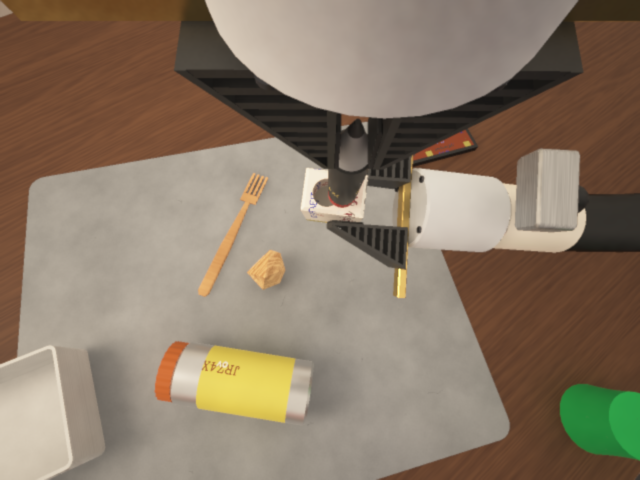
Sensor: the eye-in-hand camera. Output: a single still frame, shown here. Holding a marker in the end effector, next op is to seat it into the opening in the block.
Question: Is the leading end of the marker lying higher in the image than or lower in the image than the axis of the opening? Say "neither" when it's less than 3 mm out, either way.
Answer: neither
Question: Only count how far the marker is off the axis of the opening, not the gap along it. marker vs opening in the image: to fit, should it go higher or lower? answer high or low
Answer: high
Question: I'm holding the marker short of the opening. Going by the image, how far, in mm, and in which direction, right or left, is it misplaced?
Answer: 9.4 mm, right
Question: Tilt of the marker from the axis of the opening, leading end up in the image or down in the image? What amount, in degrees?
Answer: 0 degrees
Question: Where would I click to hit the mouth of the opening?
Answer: x=326, y=192
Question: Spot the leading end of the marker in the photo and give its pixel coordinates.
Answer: x=342, y=194
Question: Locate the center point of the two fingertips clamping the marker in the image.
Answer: x=353, y=145
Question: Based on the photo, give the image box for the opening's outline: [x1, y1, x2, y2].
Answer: [312, 178, 341, 206]
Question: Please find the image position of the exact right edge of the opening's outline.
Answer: x=341, y=192
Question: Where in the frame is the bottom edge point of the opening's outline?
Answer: x=326, y=206
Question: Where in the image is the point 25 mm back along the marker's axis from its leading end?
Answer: x=344, y=185
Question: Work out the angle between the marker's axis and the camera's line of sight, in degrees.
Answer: 11 degrees
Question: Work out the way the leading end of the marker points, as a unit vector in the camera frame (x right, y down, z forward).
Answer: [0.03, 0.05, 1.00]
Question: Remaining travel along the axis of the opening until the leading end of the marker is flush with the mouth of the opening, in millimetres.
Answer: Hard to tell when looking along the axis: about 0 to 7 mm. A look from the side would help.
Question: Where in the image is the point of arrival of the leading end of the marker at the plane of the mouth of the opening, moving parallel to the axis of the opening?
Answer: x=342, y=194
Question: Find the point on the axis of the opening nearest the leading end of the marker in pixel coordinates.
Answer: x=326, y=192
